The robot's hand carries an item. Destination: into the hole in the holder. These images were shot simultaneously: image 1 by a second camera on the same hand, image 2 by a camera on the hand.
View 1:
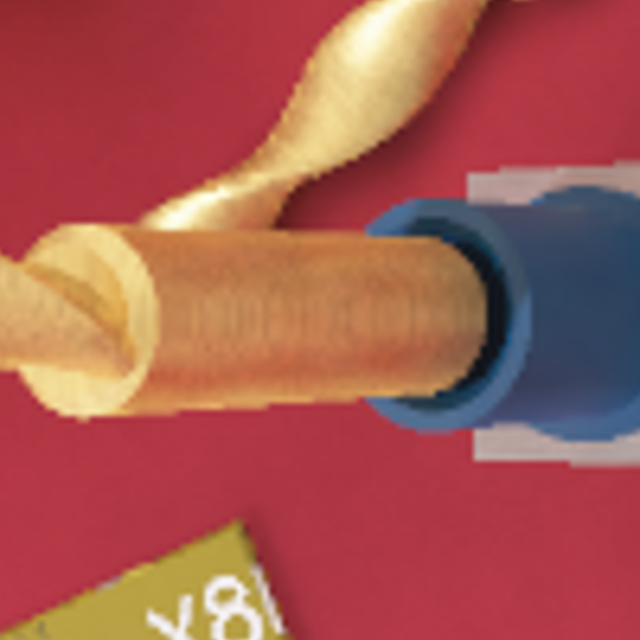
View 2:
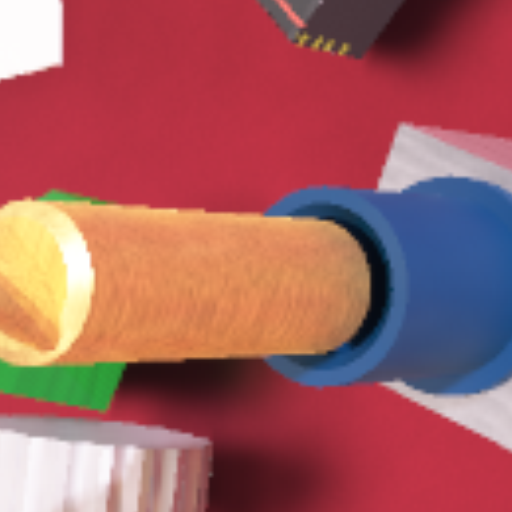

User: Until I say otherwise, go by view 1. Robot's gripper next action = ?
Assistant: It's lined up and straight, so slide it straight in.
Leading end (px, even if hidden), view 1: (428, 315)
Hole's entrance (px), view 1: (430, 314)
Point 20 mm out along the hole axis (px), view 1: (266, 315)
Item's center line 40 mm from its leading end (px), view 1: (58, 321)
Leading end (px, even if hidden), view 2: (320, 286)
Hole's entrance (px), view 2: (320, 286)
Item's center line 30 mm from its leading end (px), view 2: (100, 283)
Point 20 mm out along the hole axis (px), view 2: (182, 286)
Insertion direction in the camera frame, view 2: [0.47, 0.00, 0.88]
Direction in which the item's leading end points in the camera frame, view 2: [0.47, 0.01, 0.88]
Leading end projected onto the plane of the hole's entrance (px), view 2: (321, 286)
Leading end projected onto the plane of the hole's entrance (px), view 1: (429, 315)
